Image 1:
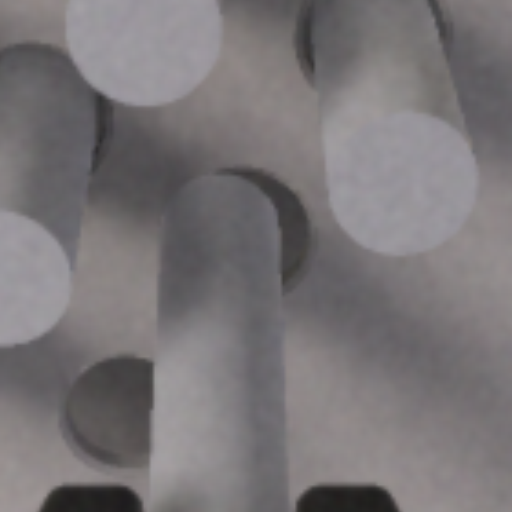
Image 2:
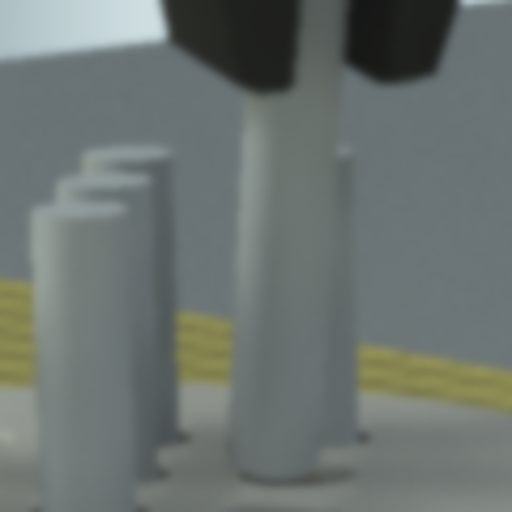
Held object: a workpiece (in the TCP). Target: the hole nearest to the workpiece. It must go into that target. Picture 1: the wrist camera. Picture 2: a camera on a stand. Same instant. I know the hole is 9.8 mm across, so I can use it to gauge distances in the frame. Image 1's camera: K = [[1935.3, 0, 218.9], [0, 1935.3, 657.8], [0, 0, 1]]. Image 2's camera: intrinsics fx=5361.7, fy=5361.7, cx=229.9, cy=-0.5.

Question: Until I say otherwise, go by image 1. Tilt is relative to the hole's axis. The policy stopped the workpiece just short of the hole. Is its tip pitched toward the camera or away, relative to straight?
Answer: Its tip is pitched toward the camera.
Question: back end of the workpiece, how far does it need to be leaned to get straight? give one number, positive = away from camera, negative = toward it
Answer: -10°
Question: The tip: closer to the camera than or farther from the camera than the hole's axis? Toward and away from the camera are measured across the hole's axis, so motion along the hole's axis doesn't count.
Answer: closer
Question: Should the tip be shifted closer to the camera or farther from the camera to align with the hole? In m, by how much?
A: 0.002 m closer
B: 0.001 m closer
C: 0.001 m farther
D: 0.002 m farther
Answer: D
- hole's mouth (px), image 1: (243, 238)
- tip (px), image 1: (219, 220)
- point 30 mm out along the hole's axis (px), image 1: (246, 433)
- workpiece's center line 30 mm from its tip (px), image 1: (219, 485)
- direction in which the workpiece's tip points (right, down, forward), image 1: [0.00, -0.70, 0.71]
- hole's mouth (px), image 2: (297, 474)
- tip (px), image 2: (272, 464)
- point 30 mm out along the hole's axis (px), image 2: (290, 150)
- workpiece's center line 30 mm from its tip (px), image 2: (290, 152)
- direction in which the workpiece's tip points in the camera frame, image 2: [-0.05, 0.96, 0.26]
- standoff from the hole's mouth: 0.001 m
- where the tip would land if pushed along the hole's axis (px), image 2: (272, 473)
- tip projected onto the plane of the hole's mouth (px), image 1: (219, 216)
